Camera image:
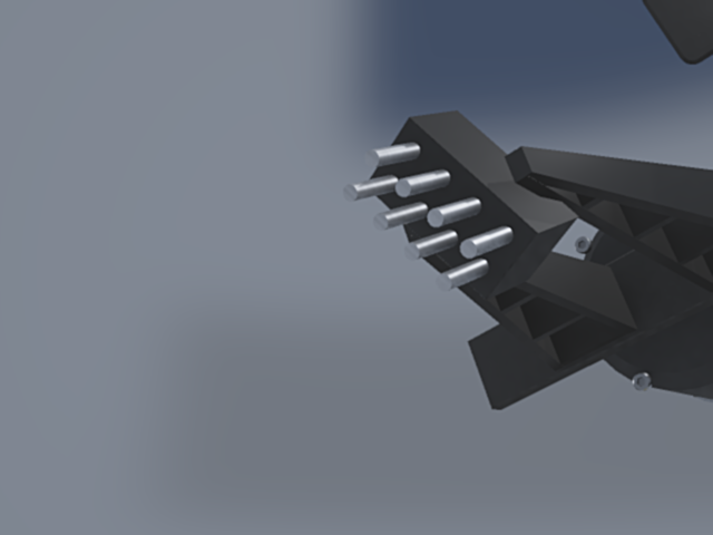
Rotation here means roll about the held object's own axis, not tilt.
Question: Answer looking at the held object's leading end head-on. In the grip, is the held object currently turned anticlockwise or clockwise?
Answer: Anticlockwise
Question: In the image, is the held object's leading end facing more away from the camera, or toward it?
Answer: Toward
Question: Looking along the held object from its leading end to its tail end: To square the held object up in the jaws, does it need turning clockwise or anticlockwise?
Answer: Clockwise
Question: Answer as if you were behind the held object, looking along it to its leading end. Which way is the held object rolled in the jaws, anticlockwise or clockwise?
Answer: Clockwise
